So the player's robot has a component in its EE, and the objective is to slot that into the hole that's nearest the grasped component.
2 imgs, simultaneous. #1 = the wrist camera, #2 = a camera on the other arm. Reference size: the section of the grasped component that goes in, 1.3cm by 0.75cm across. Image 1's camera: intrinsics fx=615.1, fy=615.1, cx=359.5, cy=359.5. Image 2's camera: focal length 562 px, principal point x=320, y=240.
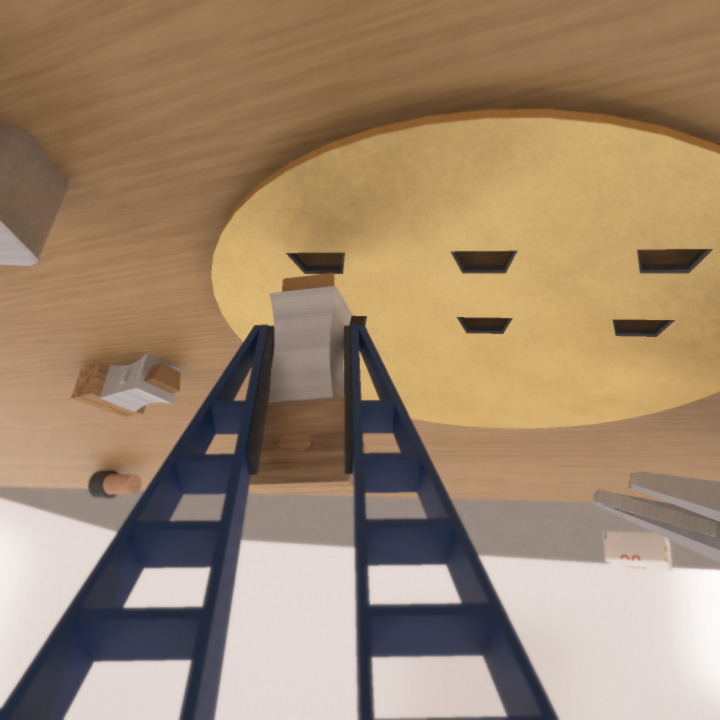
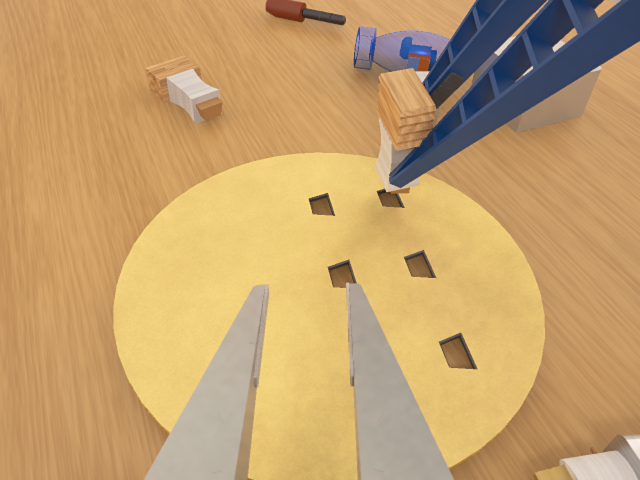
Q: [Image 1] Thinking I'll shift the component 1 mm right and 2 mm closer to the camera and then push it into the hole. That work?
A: No. That move goes the wrong way. Tilt the component's tail end 7° left and 2° closer to the camera, pivoting on its tip. Twist it 3° clockwise, as seen from its tail end. Shift the component 1 mm right and 2 mm farther from the camera. Then push it straight in.

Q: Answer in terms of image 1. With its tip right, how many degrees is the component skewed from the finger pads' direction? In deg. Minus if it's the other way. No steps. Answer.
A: 1
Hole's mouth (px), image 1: x=319, y=263
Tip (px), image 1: x=313, y=282
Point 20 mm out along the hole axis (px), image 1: x=306, y=332
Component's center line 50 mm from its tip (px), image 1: x=304, y=487
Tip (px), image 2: x=395, y=184
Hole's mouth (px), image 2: x=389, y=197
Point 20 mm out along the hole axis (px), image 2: x=395, y=161
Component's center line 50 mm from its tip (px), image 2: x=407, y=89
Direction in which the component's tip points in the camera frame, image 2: [0.02, 0.62, 0.79]
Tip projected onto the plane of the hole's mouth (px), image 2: x=393, y=197
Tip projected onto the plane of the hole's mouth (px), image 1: x=317, y=258
